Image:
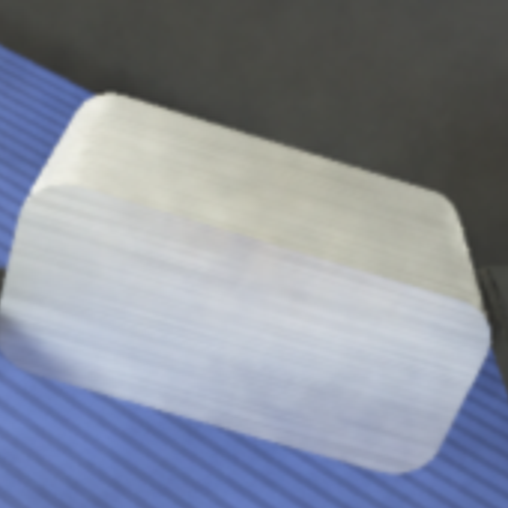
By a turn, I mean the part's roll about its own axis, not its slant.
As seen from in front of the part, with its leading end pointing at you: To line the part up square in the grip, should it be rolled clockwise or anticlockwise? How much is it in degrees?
17.0° clockwise
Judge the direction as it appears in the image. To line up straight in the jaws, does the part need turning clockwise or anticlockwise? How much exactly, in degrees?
17.0° anticlockwise
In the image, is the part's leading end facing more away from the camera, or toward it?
away
